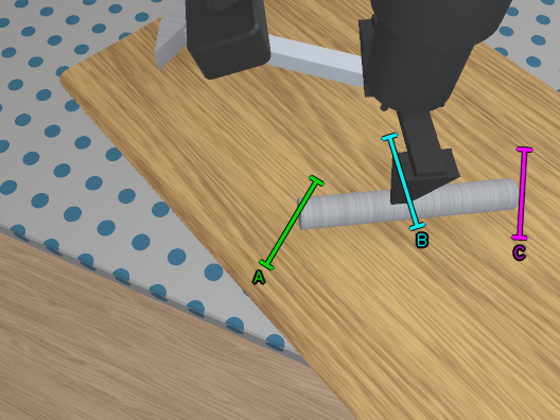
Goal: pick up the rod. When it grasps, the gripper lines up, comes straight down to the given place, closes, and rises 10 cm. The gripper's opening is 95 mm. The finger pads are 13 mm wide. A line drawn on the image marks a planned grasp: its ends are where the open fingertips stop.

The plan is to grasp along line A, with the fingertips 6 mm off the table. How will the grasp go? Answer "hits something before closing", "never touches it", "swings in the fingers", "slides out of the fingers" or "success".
slides out of the fingers
